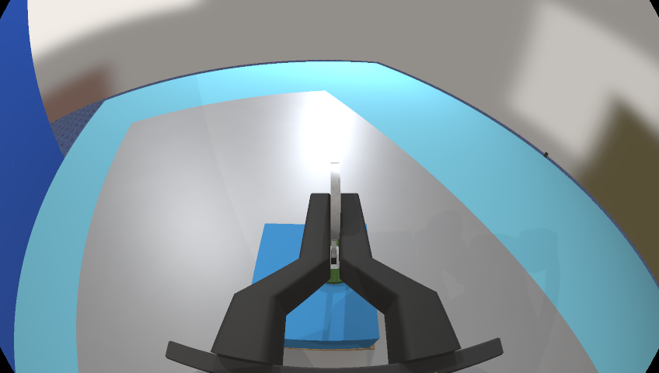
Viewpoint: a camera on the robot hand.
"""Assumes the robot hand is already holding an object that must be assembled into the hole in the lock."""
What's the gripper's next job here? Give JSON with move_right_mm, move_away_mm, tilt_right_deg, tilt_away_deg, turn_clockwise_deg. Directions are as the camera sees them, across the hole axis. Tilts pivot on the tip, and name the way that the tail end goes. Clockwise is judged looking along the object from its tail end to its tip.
{"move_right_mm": 0.2, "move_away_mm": 0.0, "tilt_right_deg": 0, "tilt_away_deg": 0, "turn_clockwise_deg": 0}

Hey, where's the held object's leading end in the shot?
(333, 255)

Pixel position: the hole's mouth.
(333, 257)

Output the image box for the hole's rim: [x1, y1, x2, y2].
[331, 249, 336, 264]

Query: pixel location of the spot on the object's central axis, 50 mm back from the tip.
(335, 179)

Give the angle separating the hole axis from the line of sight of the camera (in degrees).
31.0°

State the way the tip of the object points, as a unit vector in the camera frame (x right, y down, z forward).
[0.00, 0.76, 0.65]

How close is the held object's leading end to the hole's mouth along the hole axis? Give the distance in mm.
1 mm

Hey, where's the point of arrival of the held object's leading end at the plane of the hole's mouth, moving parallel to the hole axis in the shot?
(333, 257)
